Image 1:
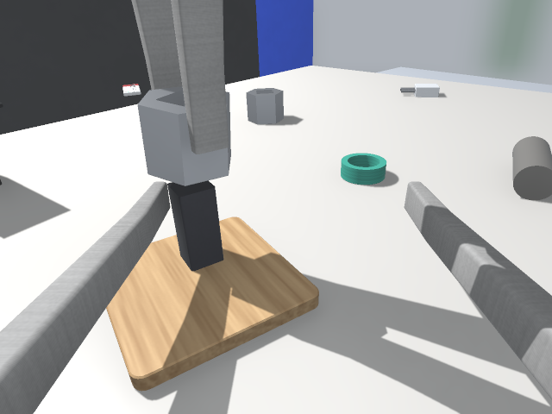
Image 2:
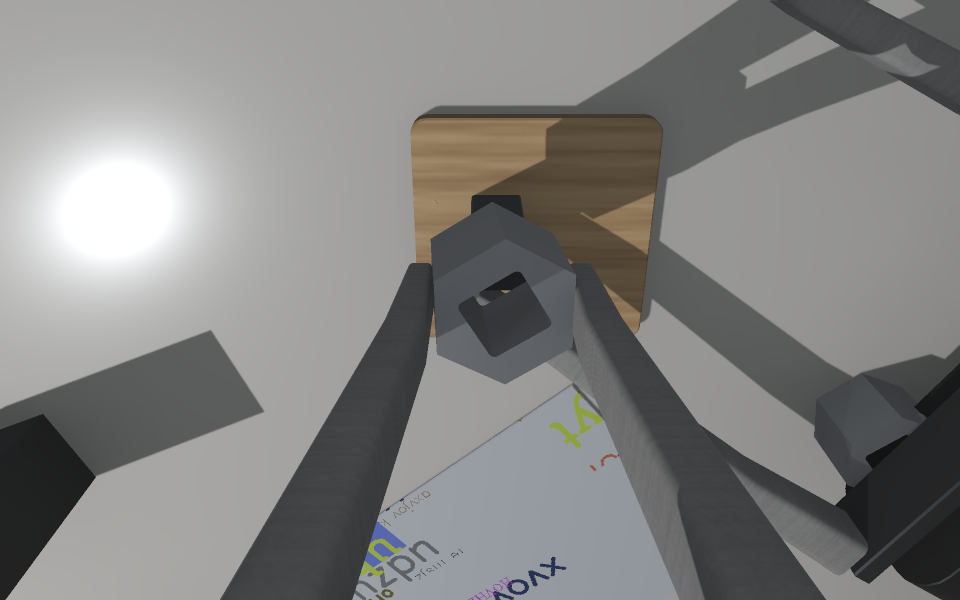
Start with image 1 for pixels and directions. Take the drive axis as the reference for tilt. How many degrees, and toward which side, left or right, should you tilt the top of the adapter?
3 degrees, left

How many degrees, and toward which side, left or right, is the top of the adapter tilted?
3 degrees, right

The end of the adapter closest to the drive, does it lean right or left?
It leans left.

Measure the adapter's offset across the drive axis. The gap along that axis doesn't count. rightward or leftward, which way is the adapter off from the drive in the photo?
rightward

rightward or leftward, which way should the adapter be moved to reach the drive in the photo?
leftward

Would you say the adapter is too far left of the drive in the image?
No

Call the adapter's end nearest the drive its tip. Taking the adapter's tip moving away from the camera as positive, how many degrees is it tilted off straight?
4°

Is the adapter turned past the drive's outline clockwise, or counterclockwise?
counterclockwise

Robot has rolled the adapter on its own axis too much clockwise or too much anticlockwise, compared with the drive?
anticlockwise

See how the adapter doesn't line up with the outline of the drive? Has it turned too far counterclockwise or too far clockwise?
counterclockwise

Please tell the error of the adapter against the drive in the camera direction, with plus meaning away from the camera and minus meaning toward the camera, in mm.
+2.0 mm
